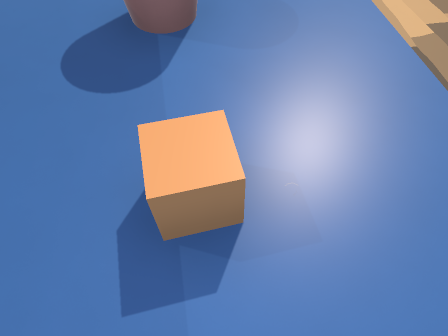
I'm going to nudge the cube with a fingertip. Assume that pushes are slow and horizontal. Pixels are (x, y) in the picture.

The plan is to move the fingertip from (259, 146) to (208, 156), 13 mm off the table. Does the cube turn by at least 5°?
Yes

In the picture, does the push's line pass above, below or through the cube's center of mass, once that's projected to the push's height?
Above it

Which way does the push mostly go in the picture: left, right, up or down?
left
